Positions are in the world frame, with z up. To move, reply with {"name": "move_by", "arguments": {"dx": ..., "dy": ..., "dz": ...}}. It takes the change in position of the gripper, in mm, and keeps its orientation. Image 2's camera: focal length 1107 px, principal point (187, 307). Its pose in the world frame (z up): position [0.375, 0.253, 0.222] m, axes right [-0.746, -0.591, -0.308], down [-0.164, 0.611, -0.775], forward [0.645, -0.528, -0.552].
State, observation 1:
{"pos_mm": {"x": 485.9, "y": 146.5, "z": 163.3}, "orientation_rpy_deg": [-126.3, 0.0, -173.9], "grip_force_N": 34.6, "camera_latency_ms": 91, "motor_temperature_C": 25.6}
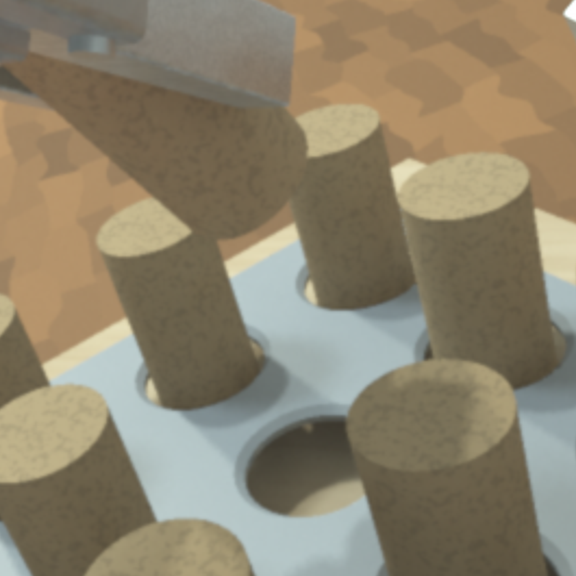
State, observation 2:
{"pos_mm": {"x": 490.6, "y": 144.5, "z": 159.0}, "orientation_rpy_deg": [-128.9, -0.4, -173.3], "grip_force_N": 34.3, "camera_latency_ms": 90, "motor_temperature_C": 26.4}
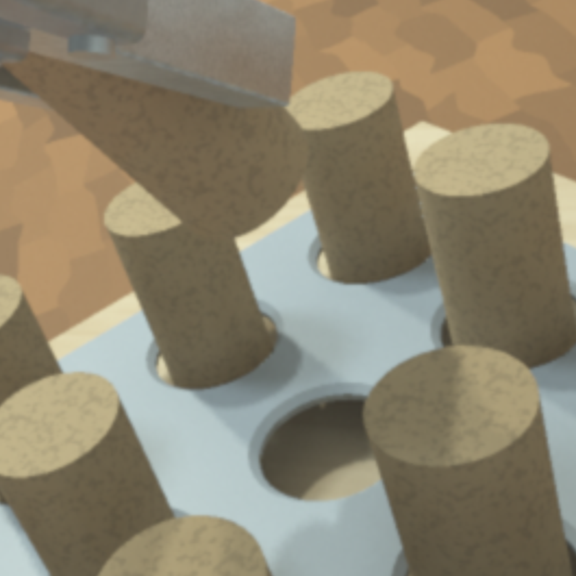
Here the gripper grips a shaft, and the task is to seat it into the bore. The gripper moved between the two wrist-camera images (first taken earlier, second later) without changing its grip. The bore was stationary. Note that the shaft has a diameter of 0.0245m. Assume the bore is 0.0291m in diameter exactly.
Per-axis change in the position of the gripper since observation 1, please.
{"x": 4.7, "y": -2.0, "z": -4.3}
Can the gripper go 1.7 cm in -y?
{"name": "move_by", "arguments": {"dx": 0.0, "dy": -17.0, "dz": 0.0}}
